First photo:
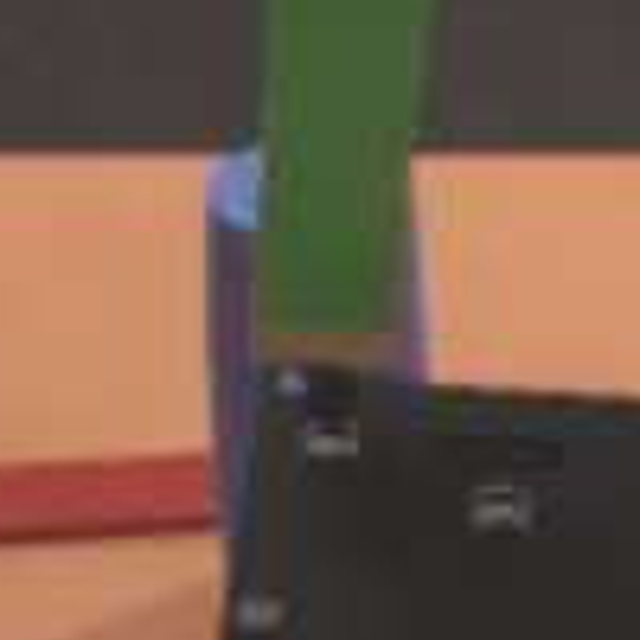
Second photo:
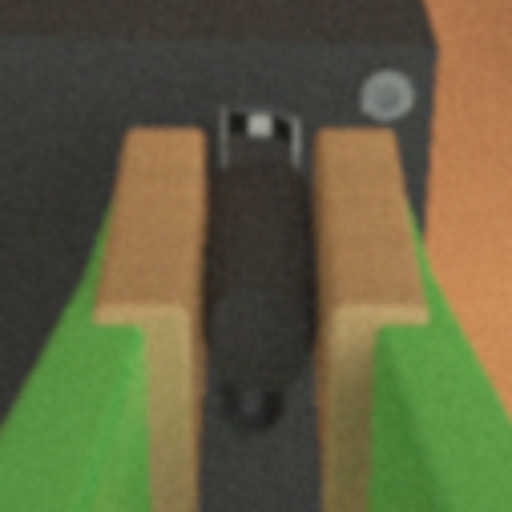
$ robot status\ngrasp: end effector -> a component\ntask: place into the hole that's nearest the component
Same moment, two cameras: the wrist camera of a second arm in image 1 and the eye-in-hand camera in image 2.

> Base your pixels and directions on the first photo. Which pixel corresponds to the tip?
[331, 410]
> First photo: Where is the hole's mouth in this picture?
[330, 439]
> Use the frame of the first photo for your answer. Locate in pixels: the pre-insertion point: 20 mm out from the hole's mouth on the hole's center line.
[334, 333]
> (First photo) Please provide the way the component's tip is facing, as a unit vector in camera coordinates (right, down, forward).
[-0.04, 0.90, 0.44]
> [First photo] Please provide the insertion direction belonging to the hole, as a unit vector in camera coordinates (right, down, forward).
[-0.11, 0.90, 0.43]
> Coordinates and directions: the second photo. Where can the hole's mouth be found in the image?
[259, 145]
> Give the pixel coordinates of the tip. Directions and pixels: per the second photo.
[259, 168]
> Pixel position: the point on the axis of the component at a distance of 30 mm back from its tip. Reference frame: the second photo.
[259, 302]
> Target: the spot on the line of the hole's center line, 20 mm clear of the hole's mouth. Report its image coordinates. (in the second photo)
[259, 235]
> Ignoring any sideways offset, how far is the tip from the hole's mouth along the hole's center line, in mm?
5.6 mm
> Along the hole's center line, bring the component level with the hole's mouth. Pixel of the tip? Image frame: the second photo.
[259, 145]
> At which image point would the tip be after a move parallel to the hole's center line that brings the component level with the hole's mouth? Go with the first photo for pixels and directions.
[330, 439]
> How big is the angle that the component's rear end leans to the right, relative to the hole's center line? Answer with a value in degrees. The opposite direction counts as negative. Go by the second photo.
0
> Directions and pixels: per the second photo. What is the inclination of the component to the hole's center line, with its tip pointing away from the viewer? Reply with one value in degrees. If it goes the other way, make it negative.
4
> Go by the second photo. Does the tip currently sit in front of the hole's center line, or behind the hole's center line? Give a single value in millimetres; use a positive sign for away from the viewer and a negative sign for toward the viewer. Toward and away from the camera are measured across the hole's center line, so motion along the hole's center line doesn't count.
0.0
